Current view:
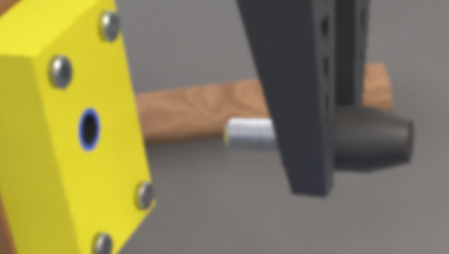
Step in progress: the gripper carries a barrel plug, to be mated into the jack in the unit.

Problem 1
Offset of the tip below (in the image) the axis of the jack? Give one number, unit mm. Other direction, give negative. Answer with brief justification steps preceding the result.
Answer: Tip at [227, 134], jack at [89, 129]
Gap along the axis ≈ 25.1 mm
Pushed straight in, it lands at [100, 123]
Its miss has a component of 7.2 px toward the top of the picture
Scale that way ≈ 5.56 px/mm
Offset = 7.2 / 5.56 = 1.3 mm
So: -1.3
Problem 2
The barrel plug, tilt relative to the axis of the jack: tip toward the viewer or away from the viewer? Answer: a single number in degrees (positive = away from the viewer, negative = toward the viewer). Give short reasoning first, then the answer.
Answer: If it were straight, the barrel plug would be seen about 67° from end-on
It's seen about 72° from end-on
Its back end leans 72 - 67 = 5° away from the viewer, so its tip points toward the viewer
So: -5
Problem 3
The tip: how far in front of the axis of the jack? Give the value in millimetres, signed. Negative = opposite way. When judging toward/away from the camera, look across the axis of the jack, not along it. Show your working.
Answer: Tip at [227, 134], jack at [89, 129]
Gap along the axis ≈ 25.1 mm
Pushed straight in, it lands at [100, 123]
Its miss has a component of 11.2 px away from the viewer
Scale that way ≈ 2.71 px/mm
Offset = 11.2 / 2.71 = 4.1 mm
So: -4.1
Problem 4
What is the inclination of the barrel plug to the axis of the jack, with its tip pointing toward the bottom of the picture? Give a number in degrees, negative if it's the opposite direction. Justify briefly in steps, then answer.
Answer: Tip at [227, 134]
30 mm back along its center line: [395, 141]
If it were straight, that would be at [391, 147]
The difference has a component of 7.1 px toward the top of the picture
At about 5.93 px/mm, that's 7.1 / 5.93 = 1.2 mm
Its back end leans asin(1.2 / 30) = 2° that way, so its tip points toward the bottom of the picture
So: 2
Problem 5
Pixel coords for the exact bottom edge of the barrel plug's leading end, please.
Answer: [227, 145]
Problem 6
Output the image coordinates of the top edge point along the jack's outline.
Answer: [90, 112]
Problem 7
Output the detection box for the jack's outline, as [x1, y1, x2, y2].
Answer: [80, 113, 97, 146]
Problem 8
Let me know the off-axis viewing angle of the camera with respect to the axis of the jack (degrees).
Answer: 61°
